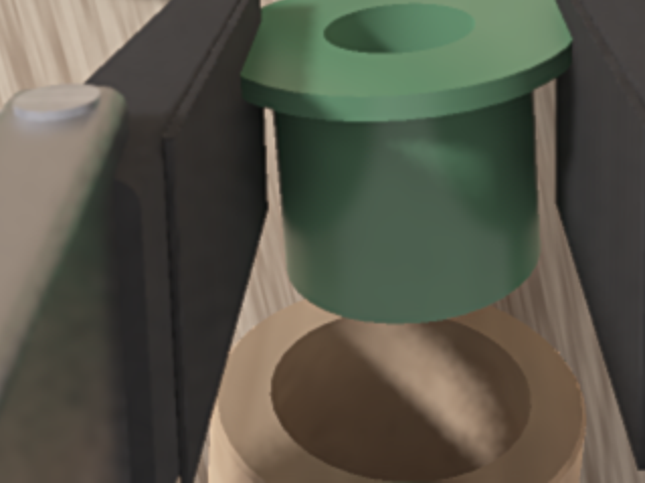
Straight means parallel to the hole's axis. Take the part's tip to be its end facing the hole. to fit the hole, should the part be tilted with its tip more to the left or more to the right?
left
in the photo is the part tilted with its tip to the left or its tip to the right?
right
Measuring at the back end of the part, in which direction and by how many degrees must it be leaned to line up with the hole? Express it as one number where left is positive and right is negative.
-8°
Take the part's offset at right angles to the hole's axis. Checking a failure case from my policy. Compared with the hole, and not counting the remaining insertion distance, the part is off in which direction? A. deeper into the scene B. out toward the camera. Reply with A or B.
A
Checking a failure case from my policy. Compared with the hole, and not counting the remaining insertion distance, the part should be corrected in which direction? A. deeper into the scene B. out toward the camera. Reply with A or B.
B
